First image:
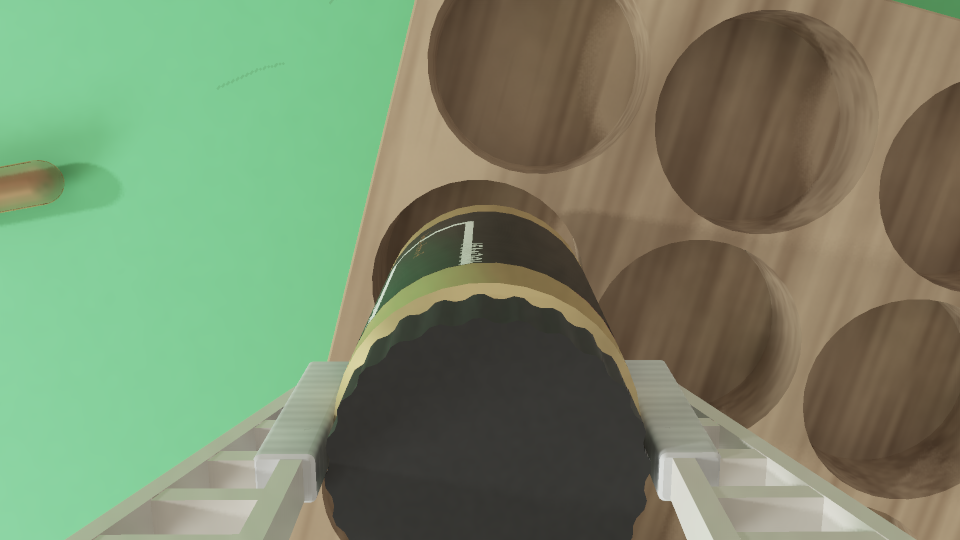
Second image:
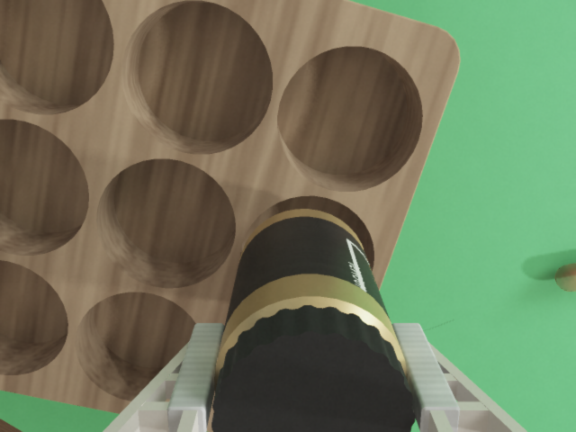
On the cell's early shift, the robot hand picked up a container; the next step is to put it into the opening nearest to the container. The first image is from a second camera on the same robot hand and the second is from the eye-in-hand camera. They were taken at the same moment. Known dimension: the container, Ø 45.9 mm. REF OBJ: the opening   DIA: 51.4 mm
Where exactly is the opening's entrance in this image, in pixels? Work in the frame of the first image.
(477, 286)
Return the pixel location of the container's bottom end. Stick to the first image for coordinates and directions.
(486, 302)
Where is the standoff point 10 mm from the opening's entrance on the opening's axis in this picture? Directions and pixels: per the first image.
(476, 295)
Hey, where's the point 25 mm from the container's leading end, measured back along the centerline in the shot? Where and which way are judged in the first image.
(486, 334)
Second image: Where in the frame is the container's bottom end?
(302, 267)
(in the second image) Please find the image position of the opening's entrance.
(307, 259)
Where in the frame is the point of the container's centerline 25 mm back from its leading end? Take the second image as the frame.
(304, 297)
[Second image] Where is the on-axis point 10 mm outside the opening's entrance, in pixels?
(309, 271)
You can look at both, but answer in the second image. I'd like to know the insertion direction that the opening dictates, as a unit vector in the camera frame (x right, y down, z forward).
[-0.03, -0.33, 0.94]
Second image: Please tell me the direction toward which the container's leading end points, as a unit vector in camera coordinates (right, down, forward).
[0.00, -0.29, 0.96]
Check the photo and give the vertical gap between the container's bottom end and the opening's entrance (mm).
10.5
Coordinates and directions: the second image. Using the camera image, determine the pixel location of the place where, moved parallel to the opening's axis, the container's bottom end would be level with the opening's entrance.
(301, 256)
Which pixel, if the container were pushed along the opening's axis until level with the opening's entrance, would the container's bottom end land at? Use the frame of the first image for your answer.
(487, 292)
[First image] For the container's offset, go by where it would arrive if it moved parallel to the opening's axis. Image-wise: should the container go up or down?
Up
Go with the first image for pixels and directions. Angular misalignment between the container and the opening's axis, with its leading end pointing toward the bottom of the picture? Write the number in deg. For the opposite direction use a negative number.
-2
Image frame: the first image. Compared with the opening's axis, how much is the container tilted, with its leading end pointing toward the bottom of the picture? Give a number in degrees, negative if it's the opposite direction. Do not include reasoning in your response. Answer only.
-2
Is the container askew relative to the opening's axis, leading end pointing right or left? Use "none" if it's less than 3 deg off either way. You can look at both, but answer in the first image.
none
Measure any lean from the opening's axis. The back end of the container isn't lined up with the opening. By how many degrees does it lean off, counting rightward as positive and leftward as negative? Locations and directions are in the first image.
+2°
